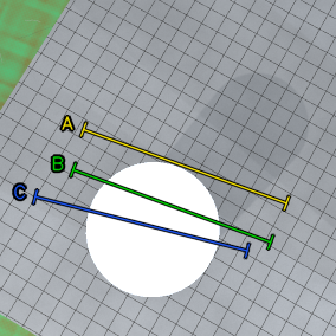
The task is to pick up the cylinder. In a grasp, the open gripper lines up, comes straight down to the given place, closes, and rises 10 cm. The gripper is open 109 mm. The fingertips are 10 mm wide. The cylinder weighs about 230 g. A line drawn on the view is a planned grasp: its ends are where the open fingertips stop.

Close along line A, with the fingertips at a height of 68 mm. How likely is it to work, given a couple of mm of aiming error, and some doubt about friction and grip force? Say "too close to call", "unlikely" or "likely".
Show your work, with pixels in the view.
Open fingertips: (83, 129) and (286, 203)
Way in: clear.
The fingers overlap it by 28 mm from their tips.
They meet a corner or a slope.
That's too steep for friction to hold.
Answer: unlikely
